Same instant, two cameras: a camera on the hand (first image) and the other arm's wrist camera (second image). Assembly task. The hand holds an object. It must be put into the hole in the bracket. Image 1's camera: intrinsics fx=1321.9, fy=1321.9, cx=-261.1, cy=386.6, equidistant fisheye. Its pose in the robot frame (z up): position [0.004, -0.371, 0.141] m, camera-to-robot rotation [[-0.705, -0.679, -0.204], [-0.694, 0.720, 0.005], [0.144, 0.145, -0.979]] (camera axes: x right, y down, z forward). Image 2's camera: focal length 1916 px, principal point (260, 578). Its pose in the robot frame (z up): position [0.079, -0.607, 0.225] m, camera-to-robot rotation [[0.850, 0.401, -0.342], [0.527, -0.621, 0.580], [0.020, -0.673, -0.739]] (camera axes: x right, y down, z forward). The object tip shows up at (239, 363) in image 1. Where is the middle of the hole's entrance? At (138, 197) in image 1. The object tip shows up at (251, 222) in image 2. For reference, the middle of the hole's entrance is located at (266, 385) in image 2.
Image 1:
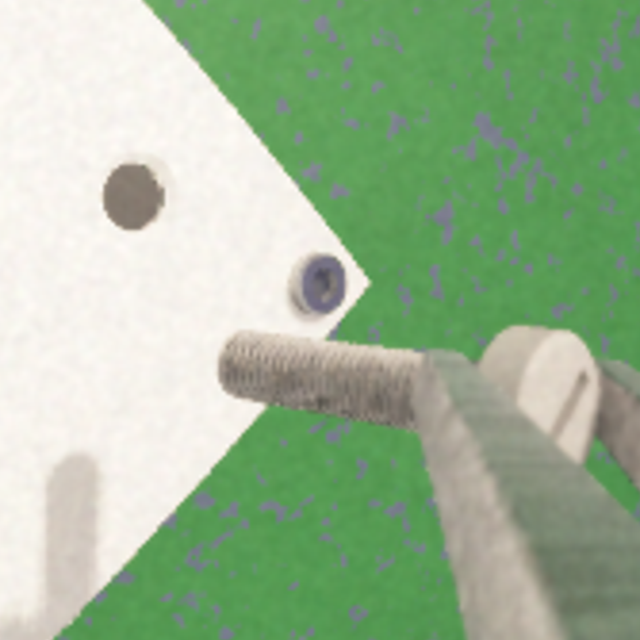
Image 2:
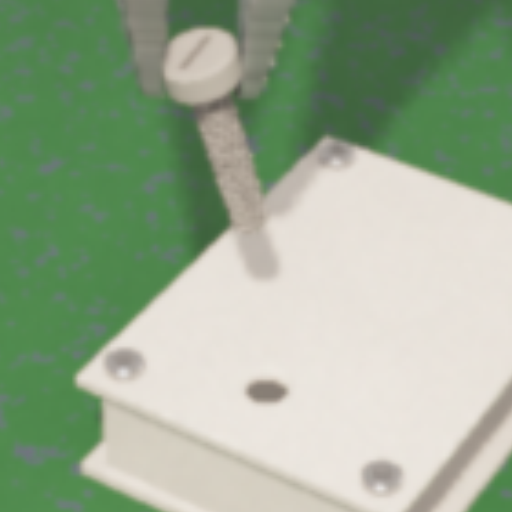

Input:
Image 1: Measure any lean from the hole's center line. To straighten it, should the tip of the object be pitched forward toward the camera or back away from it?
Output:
The tip should be pitched back away from the camera.
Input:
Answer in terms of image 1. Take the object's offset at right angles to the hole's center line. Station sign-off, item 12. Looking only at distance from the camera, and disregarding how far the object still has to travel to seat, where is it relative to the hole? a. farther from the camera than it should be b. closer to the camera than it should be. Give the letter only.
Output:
a
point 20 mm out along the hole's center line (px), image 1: (237, 200)
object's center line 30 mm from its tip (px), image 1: (535, 411)
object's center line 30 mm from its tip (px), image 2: (200, 66)
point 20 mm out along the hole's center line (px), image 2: (269, 285)
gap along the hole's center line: 21.6 mm
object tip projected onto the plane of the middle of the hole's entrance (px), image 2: (249, 329)
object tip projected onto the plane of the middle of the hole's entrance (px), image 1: (132, 335)
